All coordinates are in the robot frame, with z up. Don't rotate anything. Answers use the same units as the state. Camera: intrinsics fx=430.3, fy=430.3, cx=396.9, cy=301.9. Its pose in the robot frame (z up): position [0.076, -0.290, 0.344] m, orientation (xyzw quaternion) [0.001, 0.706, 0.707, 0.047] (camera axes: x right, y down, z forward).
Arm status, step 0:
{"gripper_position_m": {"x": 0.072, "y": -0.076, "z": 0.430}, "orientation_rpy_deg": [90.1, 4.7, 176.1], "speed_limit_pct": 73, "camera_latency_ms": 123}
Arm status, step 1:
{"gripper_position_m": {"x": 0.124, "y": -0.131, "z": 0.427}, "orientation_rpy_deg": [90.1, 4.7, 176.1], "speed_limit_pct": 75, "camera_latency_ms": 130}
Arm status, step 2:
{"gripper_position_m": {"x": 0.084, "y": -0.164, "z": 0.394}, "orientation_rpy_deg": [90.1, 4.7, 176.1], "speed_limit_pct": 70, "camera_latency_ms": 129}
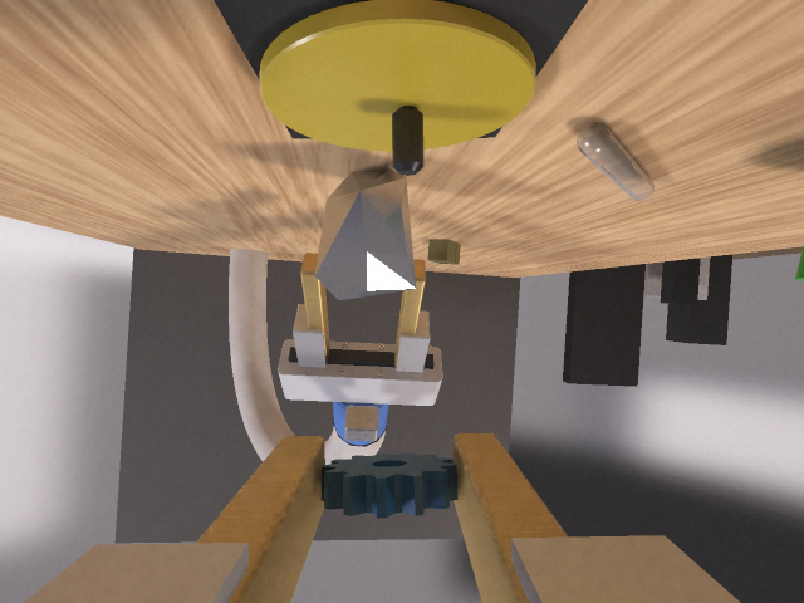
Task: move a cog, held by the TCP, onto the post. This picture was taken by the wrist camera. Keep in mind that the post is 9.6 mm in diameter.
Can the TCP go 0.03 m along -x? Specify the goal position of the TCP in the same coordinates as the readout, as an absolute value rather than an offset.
{"x": 0.054, "y": -0.164, "z": 0.394}
